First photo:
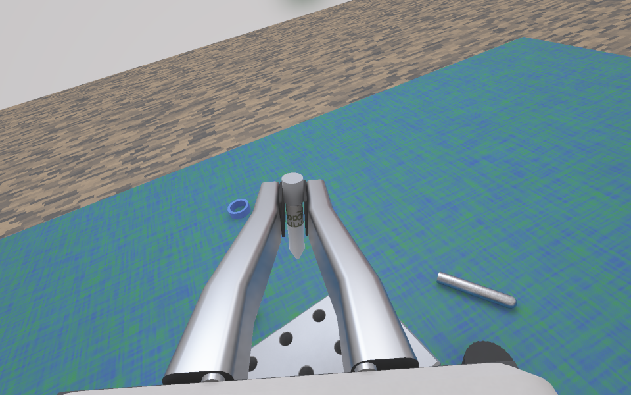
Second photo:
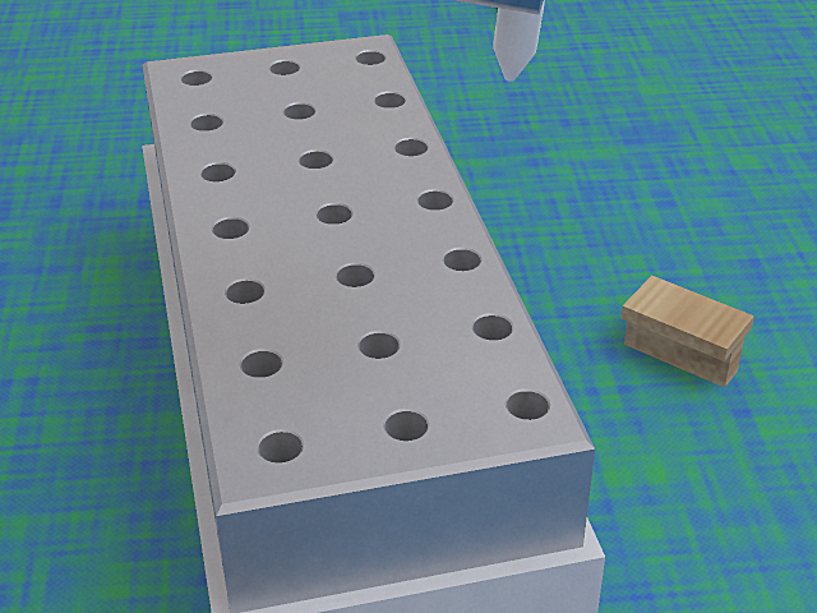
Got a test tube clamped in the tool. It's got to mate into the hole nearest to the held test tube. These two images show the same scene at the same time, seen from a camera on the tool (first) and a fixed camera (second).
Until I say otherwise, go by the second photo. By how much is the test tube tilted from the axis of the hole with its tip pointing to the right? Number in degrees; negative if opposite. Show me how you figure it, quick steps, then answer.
Tip at (510, 77)
10 mm back along its center line: (516, 38)
If it were straight, that would be at (512, 32)
The difference has a component of 4.1 px to the right
At about 5.13 px/mm, that's 4.1 / 5.13 = 0.8 mm
Its rear end leans asin(0.8 / 10) = 5° that way, so its tip points to the left
Final answer: -5

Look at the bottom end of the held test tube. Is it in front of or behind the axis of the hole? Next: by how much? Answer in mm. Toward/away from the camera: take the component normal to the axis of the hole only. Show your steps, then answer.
The second photo: tip at (510, 77), hole at (492, 326)
The first photo: tip at (297, 257), hole at (319, 315)
Let g be the gap along the axis, d the offset away from the second photo's camera, and s the offset to the right in the second photo
s ≈ 1.1 mm
In the second photo it looks 50.1 mm out along the axis: 0.77 g + 0.64 d = 50.1
In the first photo it looks -0.5 mm across the axis (right is positive): -1.0 d + 0.06 s = -0.5
Solving: g = 64.6 mm, d = 0.6 mm
Final answer: Behind, 0.6 mm

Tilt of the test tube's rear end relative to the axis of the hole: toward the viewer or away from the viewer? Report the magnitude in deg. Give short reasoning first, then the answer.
If it were straight, the test tube would be seen about 61° from end-on
It's seen about 50° from end-on
Its rear end leans 61 - 50 = 11° toward the viewer, so its tip points away from the viewer
Final answer: Toward, 11°

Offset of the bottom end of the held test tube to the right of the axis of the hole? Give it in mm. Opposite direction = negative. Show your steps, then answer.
Tip at (510, 77), hole at (492, 326)
Gap along the axis ≈ 64.5 mm
Pushed straight in, it lands at (497, 325)
Its miss has a component of 4.7 px to the right
Scale that way ≈ 4.32 px/mm
Offset = 4.7 / 4.32 = 1.1 mm
Final answer: 1.1
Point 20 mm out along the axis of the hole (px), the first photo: (313, 300)
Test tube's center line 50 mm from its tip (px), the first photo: (292, 182)
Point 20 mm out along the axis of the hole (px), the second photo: (495, 257)
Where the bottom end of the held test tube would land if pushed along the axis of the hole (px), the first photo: (317, 314)

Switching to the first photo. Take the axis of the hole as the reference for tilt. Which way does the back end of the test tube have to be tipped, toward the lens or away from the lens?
Toward the lens

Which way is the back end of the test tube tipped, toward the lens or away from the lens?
Away from the lens
